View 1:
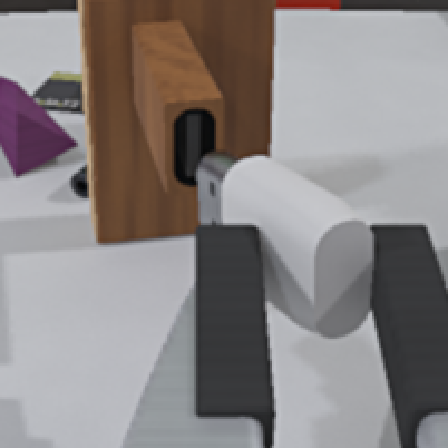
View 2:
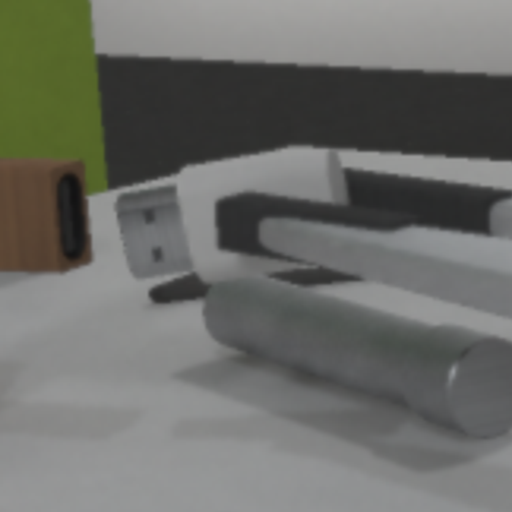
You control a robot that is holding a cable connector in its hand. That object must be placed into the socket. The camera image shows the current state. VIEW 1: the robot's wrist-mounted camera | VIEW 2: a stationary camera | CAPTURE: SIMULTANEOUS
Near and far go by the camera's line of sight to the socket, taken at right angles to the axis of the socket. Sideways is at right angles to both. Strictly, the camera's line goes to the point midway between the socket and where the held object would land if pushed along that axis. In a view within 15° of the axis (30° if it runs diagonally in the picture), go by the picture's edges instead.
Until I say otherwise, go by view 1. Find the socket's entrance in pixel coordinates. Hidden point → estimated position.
(194, 147)

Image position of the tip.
(217, 192)

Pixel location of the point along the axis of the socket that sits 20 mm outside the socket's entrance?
(219, 204)

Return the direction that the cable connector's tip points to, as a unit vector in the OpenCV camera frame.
[-0.43, -0.32, 0.84]

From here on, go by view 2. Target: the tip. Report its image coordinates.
(129, 237)

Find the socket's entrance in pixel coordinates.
(71, 216)

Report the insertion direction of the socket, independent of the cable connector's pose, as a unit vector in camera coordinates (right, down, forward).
[-0.92, -0.05, 0.40]

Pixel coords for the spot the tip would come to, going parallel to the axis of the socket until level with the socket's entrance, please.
(79, 234)

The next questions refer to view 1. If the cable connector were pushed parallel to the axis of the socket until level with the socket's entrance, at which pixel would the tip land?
(205, 164)

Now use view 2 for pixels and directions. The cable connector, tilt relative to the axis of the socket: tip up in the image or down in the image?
Down

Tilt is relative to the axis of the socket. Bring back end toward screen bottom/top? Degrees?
Toward screen bottom, 11°

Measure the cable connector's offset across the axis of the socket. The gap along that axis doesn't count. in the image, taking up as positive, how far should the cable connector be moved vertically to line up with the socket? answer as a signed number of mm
+3.1 mm

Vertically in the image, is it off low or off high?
Low

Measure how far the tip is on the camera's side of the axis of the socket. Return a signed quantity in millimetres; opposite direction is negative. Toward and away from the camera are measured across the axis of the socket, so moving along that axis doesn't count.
-2.7

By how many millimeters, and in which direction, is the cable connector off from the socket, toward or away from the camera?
2.7 mm away from the camera

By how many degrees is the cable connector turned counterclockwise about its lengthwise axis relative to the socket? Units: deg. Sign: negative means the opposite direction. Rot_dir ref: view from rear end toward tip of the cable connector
0

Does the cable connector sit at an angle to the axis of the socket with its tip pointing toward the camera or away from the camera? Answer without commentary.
Toward

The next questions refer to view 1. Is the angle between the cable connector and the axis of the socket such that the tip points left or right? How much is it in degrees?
Left, 17°

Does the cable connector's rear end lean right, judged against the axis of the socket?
Yes
